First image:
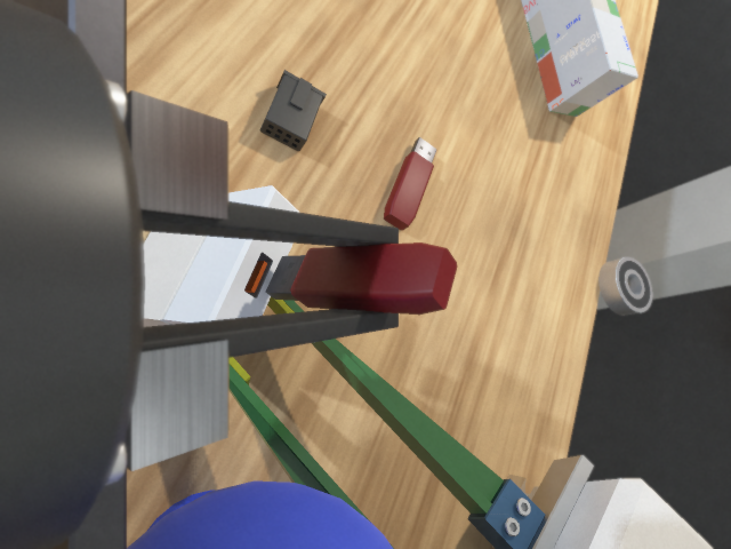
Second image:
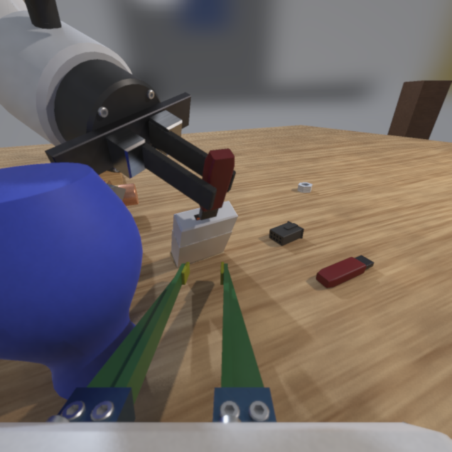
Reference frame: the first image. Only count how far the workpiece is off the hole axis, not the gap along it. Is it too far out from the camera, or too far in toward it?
Too far out from the camera, 3.9 mm.
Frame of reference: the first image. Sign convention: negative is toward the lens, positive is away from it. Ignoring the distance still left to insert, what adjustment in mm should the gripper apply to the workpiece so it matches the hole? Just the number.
-3.9
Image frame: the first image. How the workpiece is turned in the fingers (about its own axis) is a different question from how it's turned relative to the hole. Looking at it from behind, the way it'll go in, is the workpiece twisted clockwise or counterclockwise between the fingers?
clockwise
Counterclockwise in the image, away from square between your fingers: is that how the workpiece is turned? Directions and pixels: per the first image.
No
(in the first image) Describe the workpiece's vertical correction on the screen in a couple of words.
Move it up
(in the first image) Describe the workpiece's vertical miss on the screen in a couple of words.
Too far down
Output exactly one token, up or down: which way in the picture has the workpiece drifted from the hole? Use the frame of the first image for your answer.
down
